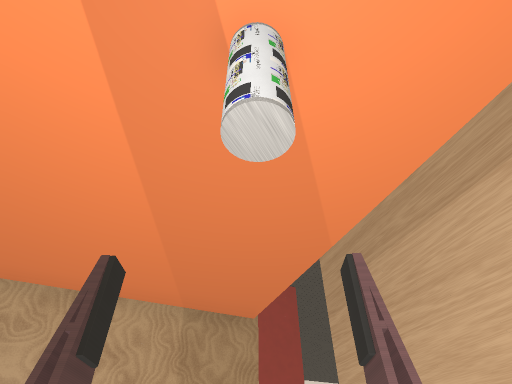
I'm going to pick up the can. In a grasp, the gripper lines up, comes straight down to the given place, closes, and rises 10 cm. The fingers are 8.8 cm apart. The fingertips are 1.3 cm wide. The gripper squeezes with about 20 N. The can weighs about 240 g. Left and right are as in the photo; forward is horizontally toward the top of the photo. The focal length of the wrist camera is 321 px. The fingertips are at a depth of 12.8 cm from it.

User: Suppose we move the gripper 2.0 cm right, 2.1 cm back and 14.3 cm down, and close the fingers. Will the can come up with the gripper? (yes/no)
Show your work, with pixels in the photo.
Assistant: Open fingertips: (209, 108) and (327, 107)
Their height above the table: 10.9 cm
Way in: clear.
The fingers overlap it by 2.5 cm from their tips.
Width at the pads: 5.4 cm
Once gripped, the pads press on it head-on.
Weight: about 240 g
Center of mass: (257, 85), 0.5 cm horizontally from the middle of where it's gripped
The pads can hold that.
Answer: yes

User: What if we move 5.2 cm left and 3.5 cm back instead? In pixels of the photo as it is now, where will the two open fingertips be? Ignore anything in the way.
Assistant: (35, 301) and (219, 300)

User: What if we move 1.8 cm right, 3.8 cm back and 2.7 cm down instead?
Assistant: (190, 255) and (353, 254)

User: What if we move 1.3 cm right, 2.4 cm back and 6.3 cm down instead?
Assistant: (186, 189) and (336, 187)
